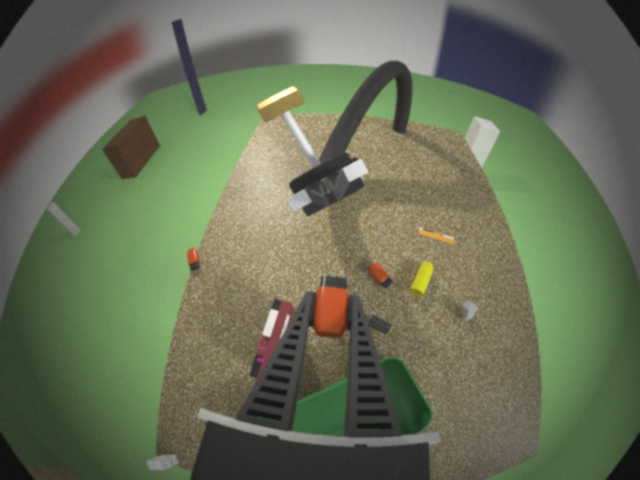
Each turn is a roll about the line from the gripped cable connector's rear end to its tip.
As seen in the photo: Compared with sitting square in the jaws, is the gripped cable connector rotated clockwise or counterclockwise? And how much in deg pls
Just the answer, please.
clockwise, 5°
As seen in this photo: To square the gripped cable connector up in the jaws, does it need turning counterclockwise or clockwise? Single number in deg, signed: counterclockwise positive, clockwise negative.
5
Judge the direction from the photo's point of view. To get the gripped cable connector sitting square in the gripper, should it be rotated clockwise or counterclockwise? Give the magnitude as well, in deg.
counterclockwise, 5°
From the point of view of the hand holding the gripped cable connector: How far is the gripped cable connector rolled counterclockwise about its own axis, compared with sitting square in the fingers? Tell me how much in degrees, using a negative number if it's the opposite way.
-5
